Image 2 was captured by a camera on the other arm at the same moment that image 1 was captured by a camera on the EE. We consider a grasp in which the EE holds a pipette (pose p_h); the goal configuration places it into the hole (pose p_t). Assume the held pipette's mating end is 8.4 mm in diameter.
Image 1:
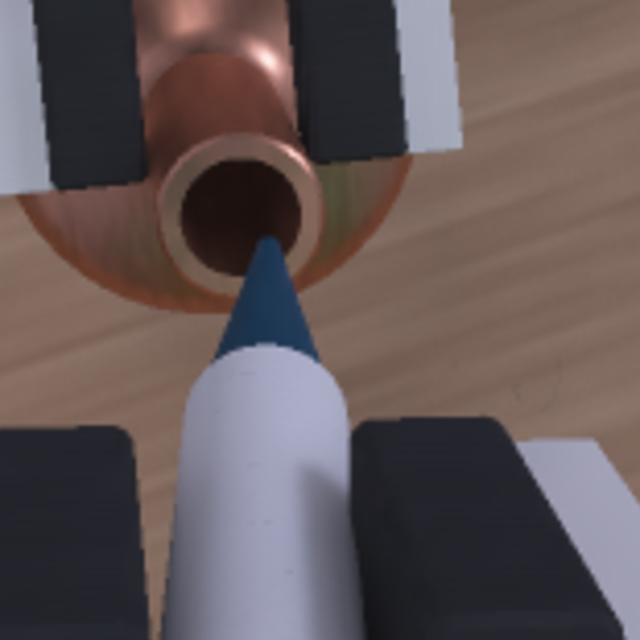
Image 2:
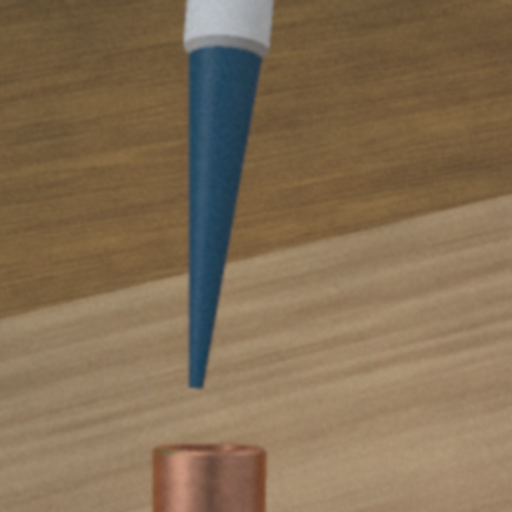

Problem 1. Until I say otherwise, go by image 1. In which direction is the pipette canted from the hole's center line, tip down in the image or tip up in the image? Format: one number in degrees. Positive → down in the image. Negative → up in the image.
-2

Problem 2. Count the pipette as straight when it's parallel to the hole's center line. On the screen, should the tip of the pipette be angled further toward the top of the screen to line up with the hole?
No

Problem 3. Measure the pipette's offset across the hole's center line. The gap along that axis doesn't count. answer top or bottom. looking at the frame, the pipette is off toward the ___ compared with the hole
bottom

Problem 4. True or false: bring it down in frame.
False

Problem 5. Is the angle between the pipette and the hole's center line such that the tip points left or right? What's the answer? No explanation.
right

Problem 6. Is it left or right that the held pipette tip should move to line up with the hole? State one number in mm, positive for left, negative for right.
1.6

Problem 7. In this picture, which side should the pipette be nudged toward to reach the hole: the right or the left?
It should be nudged toward the left.
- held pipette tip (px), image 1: (268, 247)
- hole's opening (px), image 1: (240, 217)
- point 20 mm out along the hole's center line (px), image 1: (260, 283)
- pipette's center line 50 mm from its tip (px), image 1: (264, 493)
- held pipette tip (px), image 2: (196, 388)
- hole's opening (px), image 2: (209, 447)
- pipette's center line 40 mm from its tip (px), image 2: (227, 36)
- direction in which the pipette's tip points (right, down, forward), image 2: [-0.08, 0.99, 0.07]
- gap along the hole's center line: 6.8 mm
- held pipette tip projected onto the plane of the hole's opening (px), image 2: (195, 446)
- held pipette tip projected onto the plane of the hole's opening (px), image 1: (261, 226)

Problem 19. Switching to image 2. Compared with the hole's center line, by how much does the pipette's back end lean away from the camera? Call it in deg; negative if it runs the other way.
2

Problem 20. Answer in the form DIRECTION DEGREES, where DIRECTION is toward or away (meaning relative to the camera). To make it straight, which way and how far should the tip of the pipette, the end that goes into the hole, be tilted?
away 2
